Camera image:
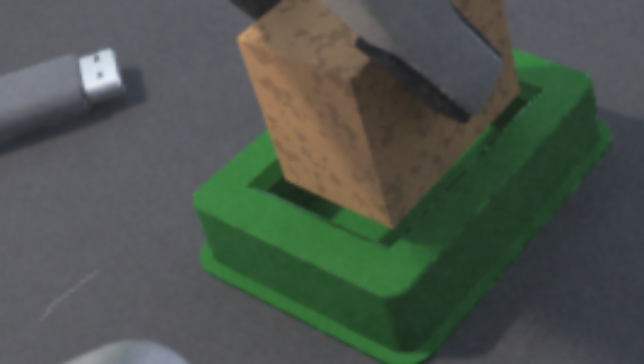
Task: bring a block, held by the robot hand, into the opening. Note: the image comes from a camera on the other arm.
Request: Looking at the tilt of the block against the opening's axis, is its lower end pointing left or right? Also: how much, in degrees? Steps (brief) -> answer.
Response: Lower end at (406, 136)
10 mm back along its center line: (394, 89)
If it were straight, that would be at (395, 88)
The difference has a component of 1.4 px left
At about 6.69 px/mm, that's 1.4 / 6.69 = 0.2 mm
Its tail end leans asin(0.2 / 10) = 1° that way, so its lower end points right
So: Right, 1 degree
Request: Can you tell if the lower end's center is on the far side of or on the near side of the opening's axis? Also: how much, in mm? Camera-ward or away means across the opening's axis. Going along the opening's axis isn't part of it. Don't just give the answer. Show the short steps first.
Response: Lower end at (406, 136), opening at (399, 136)
Gap along the axis ≈ 3.6 mm
Pushed straight in, it lands at (410, 153)
Its miss has a component of 19.8 px to the near side
Scale that way ≈ 4.16 px/mm
Offset = 19.8 / 4.16 = 4.8 mm
So: Near side, 4.8 mm
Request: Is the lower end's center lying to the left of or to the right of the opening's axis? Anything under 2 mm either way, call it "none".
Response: none
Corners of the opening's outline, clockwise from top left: (263, 182), (409, 50), (527, 92), (387, 238)
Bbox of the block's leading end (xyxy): [286, 55, 520, 231]
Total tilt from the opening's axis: 2 degrees
